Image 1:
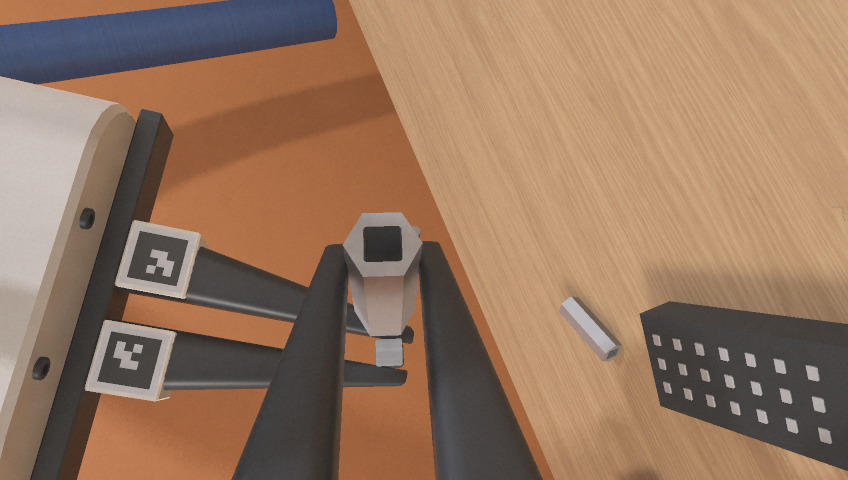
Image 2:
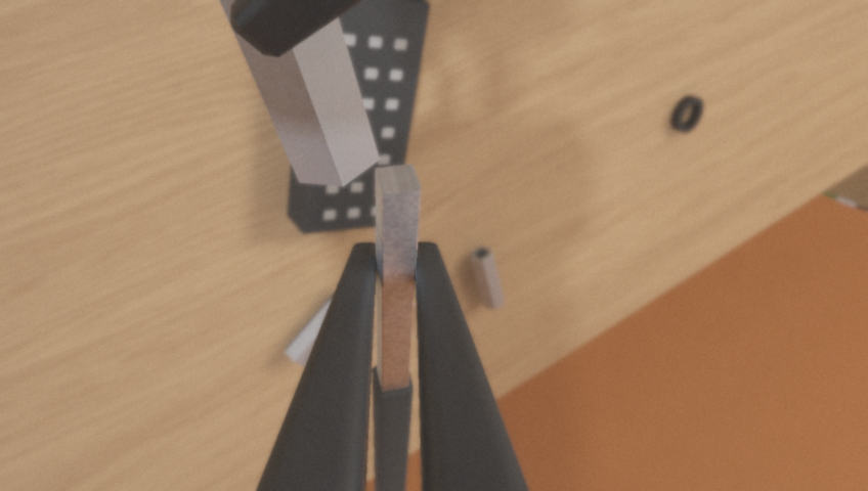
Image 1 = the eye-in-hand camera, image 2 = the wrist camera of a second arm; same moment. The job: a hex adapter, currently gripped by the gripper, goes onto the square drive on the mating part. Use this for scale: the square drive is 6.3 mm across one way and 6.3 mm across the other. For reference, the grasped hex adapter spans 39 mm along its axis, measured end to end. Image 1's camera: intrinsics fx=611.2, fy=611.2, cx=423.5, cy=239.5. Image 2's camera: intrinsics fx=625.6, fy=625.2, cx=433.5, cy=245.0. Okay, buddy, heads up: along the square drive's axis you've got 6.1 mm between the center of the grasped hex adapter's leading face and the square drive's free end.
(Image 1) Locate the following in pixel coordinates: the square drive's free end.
(389, 352)

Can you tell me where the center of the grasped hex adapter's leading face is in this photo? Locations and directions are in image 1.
(384, 310)

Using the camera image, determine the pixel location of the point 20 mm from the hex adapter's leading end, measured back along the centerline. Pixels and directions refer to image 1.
(383, 281)

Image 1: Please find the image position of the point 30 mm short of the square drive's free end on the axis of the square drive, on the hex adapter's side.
(387, 350)

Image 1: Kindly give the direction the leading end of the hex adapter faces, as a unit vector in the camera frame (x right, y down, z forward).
[-0.05, 0.40, 0.91]

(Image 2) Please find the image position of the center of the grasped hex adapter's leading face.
(336, 157)

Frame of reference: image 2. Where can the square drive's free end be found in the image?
(397, 178)

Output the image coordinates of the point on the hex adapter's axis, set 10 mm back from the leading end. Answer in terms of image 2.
(317, 102)

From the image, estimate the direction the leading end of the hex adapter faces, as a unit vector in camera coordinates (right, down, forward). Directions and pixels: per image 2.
[0.15, 0.64, 0.75]

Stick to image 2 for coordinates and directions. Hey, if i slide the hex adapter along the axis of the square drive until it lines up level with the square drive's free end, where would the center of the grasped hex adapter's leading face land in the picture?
(338, 188)

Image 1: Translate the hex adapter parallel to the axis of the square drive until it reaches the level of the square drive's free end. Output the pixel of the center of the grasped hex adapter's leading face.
(385, 312)

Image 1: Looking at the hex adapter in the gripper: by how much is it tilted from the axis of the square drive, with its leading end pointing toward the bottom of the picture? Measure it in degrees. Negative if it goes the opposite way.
13

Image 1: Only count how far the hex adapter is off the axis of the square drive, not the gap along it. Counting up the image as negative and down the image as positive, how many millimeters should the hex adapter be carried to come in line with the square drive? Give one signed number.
+9 mm

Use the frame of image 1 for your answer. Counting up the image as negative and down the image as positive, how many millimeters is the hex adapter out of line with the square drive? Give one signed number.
-9 mm

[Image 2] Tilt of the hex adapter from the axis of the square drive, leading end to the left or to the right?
right

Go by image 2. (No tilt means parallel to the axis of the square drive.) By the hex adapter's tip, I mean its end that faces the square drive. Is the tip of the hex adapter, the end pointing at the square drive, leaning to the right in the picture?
Yes
